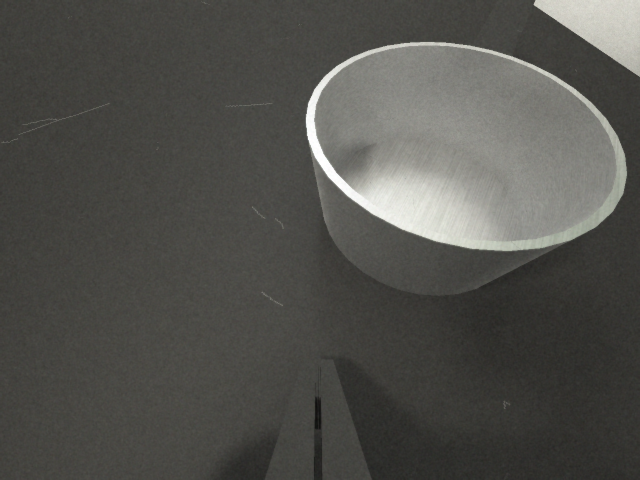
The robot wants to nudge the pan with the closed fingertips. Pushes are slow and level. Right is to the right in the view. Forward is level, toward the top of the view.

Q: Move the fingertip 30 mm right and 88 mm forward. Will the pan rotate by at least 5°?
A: Yes.
